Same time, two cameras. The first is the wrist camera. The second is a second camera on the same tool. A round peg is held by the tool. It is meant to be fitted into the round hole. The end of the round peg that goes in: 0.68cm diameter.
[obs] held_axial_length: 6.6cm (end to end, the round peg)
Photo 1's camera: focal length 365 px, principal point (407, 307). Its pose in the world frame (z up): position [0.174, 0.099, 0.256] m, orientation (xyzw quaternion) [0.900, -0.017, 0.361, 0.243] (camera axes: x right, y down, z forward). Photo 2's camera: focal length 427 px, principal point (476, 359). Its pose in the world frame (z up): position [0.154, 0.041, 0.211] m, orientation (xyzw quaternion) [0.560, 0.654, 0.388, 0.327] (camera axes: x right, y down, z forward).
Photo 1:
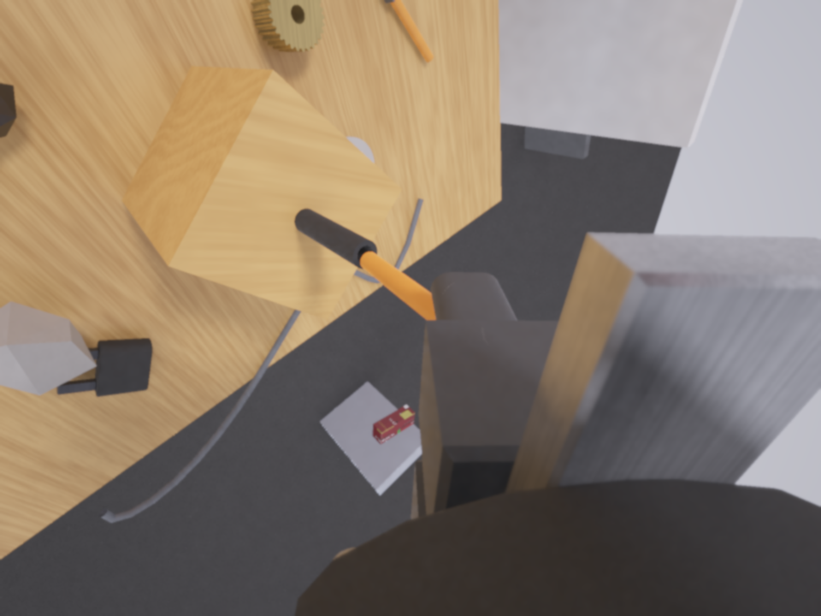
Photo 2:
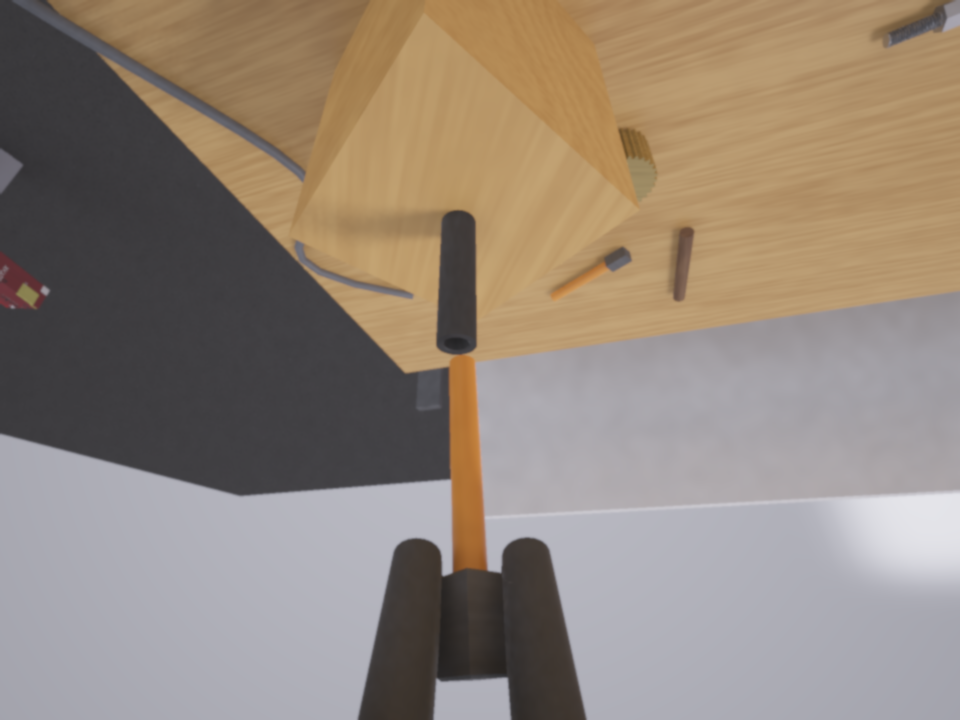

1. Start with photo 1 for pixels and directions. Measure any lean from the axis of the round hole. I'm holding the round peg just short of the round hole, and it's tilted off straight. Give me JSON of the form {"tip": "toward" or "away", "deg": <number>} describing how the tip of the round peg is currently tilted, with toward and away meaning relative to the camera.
{"tip": "away", "deg": 9}
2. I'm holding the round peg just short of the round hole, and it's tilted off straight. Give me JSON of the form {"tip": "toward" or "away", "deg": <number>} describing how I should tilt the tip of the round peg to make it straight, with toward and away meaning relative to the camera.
{"tip": "toward", "deg": 9}
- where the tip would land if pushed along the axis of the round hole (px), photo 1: (356, 253)
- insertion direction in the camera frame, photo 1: [-0.66, -0.43, 0.62]
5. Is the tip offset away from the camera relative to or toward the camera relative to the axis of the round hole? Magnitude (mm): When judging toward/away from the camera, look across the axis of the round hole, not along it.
4.5 mm toward
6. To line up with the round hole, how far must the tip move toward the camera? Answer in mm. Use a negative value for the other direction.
-4.5
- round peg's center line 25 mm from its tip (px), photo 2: (465, 451)
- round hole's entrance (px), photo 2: (456, 344)
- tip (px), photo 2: (462, 363)
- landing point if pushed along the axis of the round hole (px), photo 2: (462, 336)
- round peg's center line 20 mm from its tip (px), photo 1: (397, 282)
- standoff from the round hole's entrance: 8.1 mm
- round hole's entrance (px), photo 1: (365, 254)
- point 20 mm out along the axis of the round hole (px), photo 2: (455, 411)
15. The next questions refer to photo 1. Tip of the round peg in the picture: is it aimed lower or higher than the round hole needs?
higher
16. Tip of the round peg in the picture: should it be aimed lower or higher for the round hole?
lower
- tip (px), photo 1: (368, 260)
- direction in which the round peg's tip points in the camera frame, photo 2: [-0.05, -0.79, 0.62]
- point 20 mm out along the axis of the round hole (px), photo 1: (399, 273)
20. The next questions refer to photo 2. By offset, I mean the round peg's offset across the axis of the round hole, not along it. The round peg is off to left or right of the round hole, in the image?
Right
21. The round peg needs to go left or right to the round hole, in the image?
Left
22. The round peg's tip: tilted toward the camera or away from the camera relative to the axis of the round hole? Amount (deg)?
9° away
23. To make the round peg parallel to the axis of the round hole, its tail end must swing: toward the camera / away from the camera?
away
